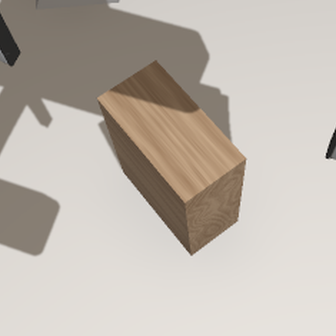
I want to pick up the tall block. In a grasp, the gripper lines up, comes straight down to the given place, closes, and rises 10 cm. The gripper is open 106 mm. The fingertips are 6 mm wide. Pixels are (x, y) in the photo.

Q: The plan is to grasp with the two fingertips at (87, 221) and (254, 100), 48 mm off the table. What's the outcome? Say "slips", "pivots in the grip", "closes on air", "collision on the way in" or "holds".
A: holds
